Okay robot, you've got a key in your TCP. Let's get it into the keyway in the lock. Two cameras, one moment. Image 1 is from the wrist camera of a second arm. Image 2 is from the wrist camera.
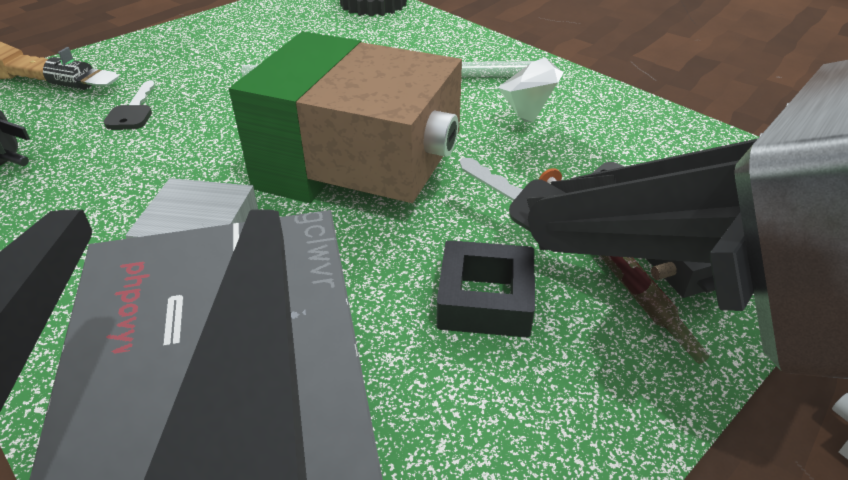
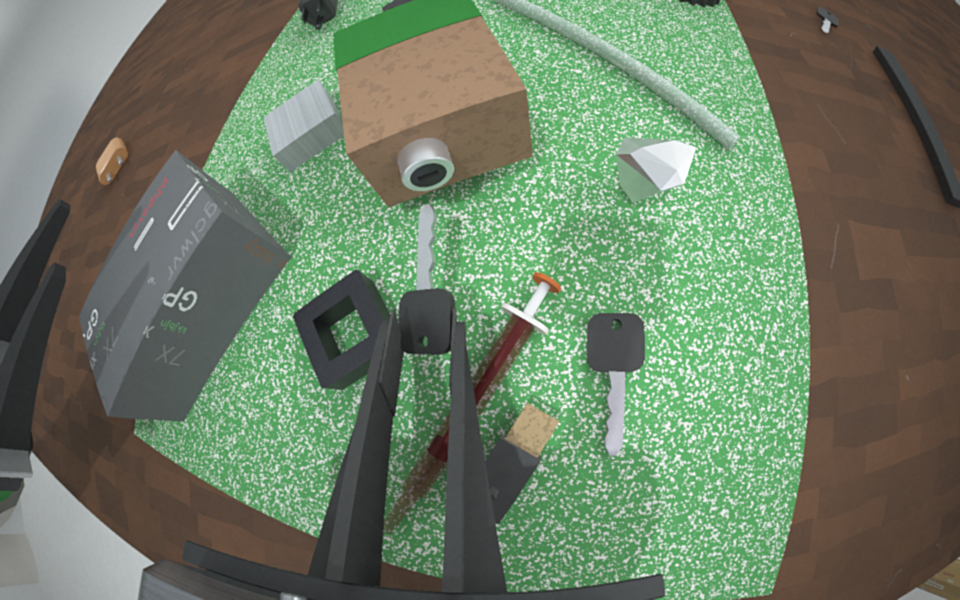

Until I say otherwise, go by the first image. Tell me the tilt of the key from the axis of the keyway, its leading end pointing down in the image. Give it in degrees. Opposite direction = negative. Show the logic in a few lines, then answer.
Leading end at (461, 160)
30 mm back along its center line: (522, 196)
If it were straight, that would be at (533, 175)
The difference has a component of 22.6 px down in the image
At about 2.58 px/mm, that's 22.6 / 2.58 = 8.8 mm
Its back end leans asin(8.8 / 30) = 17° that way, so its leading end points up in the image
=> -17
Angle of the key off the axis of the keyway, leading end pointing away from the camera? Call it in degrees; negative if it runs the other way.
11
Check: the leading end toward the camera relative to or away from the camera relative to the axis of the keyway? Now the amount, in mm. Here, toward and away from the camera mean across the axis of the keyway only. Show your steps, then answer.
The first image: leading end at (461, 160), keyway at (451, 135)
The second image: leading end at (428, 205), keyway at (428, 175)
Let g be the gap along the axis, d the offset away from the first image's camera, and s the offset downward in the first image
s ≈ 8.9 mm
In the first image it looks 5.7 mm out along the axis: 0.96 g + 0.27 d = 5.7
In the second image it looks -2.7 mm across the axis (right is positive): 0.89 d - 0.46 s = -2.7
Solving: g = 5.5 mm, d = 1.6 mm
=> away, 1.6 mm
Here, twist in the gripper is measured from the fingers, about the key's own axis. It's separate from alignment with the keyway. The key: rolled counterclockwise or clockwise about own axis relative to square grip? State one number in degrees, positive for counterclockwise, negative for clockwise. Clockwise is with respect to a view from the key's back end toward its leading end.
30
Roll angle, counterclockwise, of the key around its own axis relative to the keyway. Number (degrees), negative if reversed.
21
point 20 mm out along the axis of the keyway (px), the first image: (499, 145)
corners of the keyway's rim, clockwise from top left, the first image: (454, 128), (454, 134), (448, 143), (448, 137)
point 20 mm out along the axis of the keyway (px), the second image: (443, 226)
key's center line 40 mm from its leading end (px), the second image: (425, 325)
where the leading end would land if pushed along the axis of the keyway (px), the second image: (425, 192)
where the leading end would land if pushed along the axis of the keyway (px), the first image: (448, 157)
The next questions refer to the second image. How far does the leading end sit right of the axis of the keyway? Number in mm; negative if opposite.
-2.6
